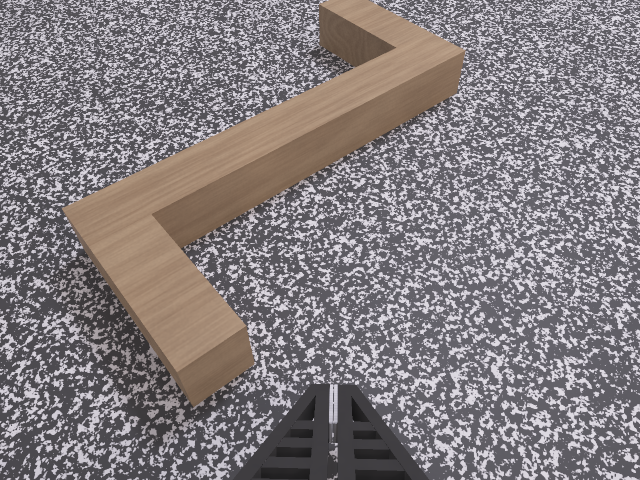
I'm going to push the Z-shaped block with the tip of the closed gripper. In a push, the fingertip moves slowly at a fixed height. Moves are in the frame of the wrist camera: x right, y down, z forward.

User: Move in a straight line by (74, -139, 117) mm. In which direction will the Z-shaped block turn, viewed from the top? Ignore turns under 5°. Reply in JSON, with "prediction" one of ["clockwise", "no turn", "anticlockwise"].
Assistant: {"prediction": "no turn"}

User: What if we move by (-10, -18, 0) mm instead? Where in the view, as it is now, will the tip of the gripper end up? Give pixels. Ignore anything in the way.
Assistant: (290, 321)
